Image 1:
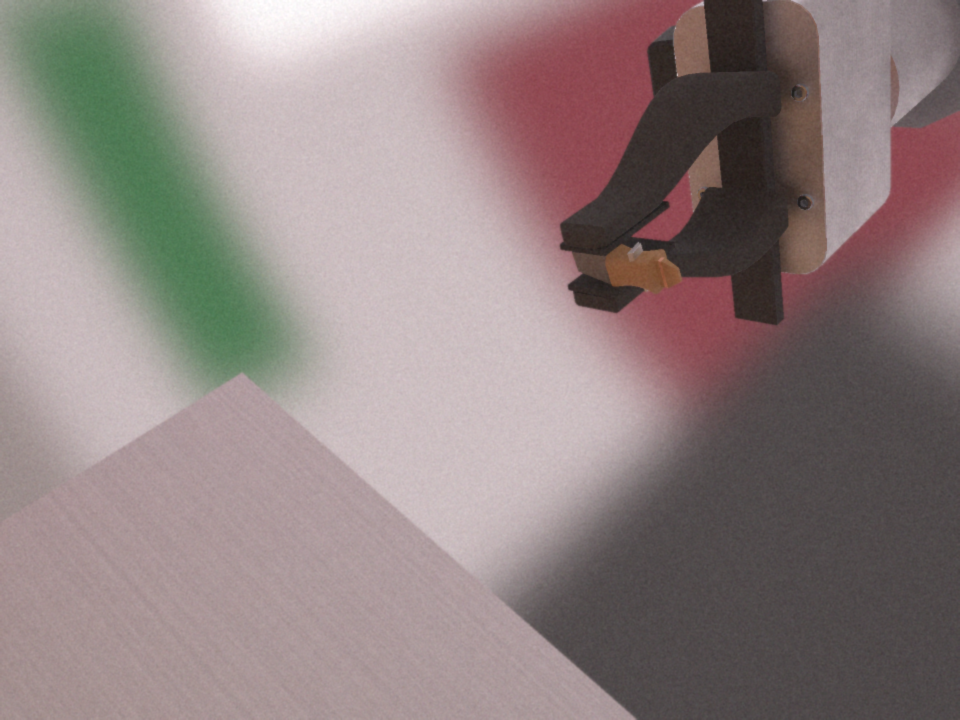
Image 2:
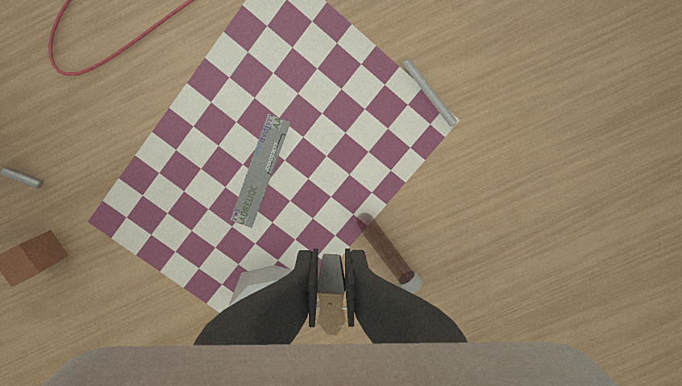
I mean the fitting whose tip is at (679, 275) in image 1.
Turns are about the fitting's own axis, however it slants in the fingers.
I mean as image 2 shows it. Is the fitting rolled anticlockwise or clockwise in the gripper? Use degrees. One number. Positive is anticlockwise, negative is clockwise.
-9.6
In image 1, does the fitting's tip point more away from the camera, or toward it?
toward
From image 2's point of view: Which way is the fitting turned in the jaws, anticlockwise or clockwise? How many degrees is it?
9.6° clockwise
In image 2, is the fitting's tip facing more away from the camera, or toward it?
away
